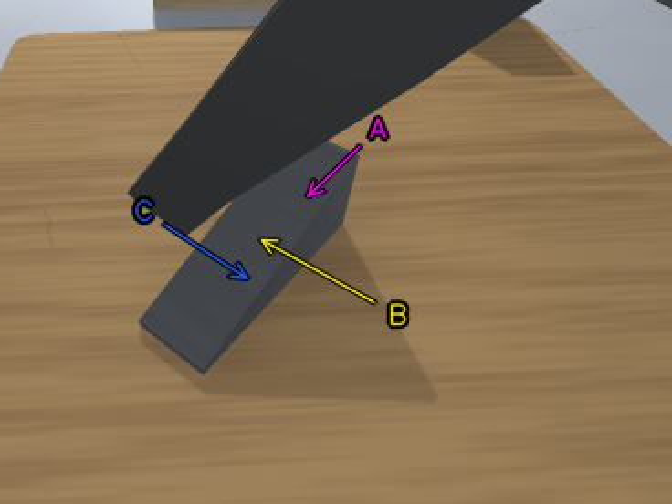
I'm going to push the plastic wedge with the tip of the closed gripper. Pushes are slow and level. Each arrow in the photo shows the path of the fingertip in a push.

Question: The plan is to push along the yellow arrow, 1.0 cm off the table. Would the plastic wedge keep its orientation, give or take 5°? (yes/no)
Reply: no
